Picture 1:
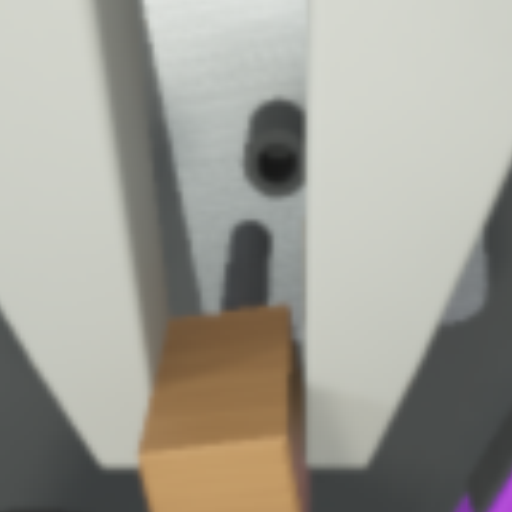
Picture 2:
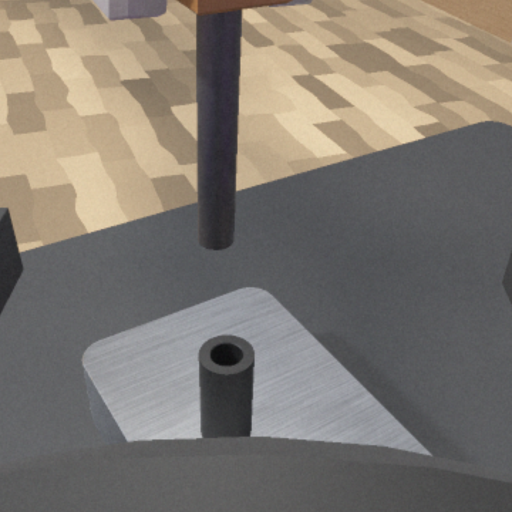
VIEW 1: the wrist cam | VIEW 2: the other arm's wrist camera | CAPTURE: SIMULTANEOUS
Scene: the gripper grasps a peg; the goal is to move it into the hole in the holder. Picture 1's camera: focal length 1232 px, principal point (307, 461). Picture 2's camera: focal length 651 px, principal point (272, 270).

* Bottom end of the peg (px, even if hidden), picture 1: (251, 238)
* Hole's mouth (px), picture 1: (277, 164)
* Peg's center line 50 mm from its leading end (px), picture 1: (235, 403)
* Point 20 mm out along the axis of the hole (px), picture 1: (275, 199)
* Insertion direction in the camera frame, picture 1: [-0.01, -0.47, 0.88]
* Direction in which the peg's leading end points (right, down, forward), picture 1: [0.00, -0.51, 0.86]
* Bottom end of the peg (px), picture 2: (215, 240)
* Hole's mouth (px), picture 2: (226, 354)
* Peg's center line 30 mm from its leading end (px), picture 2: (218, 71)
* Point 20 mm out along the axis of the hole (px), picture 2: (227, 276)
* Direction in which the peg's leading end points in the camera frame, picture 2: [-0.07, 0.77, 0.63]
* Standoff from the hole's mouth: 30 mm
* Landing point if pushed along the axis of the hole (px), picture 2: (216, 367)
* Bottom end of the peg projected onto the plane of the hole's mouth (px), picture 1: (257, 181)
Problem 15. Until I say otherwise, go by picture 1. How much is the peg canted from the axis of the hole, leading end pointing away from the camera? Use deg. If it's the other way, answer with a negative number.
-3
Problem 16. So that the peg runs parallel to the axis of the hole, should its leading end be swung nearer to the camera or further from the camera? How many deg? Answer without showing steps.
Further, 3°
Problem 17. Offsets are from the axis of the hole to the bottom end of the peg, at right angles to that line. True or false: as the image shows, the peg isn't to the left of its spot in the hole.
False
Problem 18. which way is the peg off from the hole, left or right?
left
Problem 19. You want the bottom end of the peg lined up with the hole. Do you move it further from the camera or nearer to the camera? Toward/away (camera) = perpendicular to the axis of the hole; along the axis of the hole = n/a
Nearer
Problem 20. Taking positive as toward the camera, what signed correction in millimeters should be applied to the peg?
+3 mm
